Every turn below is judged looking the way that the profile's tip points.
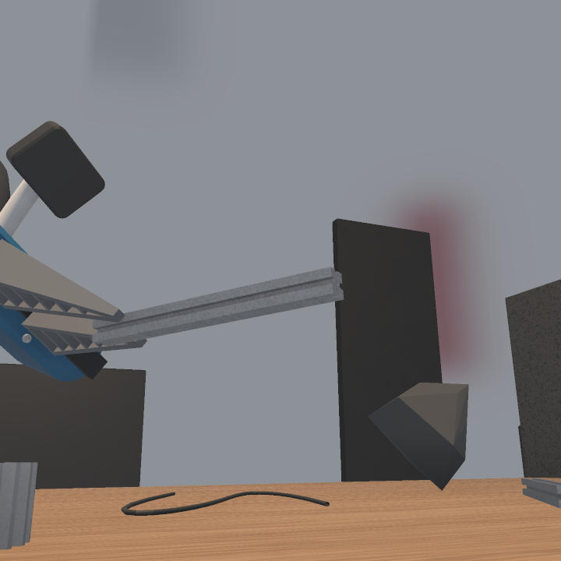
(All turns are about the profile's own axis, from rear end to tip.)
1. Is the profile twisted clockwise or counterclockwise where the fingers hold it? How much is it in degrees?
30° clockwise
